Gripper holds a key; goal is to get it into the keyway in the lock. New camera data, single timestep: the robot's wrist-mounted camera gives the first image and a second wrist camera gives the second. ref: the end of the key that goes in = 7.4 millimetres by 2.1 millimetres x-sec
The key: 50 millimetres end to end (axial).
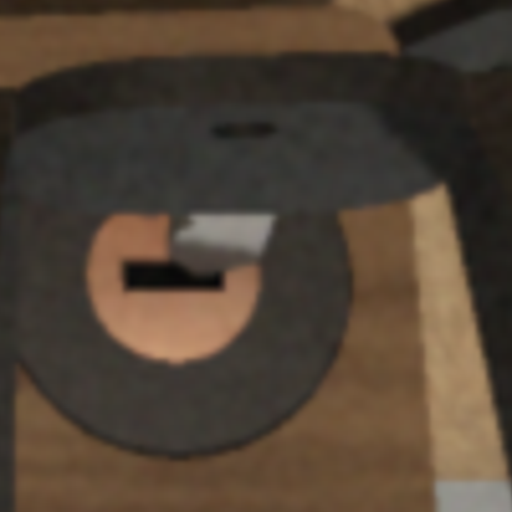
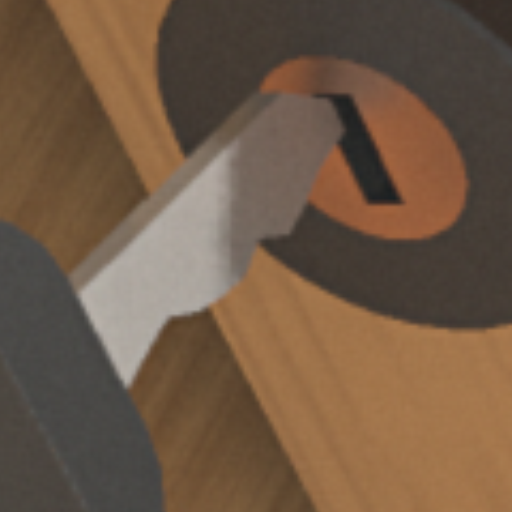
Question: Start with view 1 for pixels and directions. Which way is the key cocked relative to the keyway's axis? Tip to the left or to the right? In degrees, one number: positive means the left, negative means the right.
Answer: +1

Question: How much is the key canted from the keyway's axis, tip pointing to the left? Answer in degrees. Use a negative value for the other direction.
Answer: +1

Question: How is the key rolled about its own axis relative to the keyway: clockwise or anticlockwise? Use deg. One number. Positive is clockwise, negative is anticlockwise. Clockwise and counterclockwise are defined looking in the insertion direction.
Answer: 0

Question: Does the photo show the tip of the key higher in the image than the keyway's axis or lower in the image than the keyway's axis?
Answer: Higher

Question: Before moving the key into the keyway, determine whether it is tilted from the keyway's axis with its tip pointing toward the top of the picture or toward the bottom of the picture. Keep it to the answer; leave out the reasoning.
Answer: Down

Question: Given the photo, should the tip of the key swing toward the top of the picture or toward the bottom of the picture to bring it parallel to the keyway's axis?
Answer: Up
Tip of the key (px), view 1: [206, 259]
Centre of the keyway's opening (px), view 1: [172, 275]
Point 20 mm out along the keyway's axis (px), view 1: [176, 231]
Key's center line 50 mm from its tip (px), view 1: [248, 80]
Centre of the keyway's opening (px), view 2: [359, 149]
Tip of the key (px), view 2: [323, 115]
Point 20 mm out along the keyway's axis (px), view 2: [168, 366]
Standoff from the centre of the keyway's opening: 0 mm
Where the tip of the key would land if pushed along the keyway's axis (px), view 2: [325, 112]
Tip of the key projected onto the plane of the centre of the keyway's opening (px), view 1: [205, 260]
